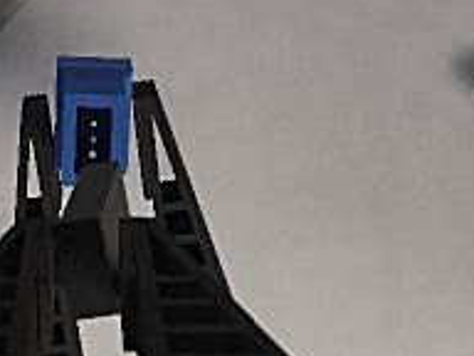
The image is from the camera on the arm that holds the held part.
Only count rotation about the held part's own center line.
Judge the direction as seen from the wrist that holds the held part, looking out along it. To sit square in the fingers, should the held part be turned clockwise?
yes
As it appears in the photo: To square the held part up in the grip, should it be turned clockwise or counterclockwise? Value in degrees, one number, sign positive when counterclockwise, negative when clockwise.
-11
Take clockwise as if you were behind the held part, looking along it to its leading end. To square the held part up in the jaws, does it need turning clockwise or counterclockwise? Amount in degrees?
11° clockwise
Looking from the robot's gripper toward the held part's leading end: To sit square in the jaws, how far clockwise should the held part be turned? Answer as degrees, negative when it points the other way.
11
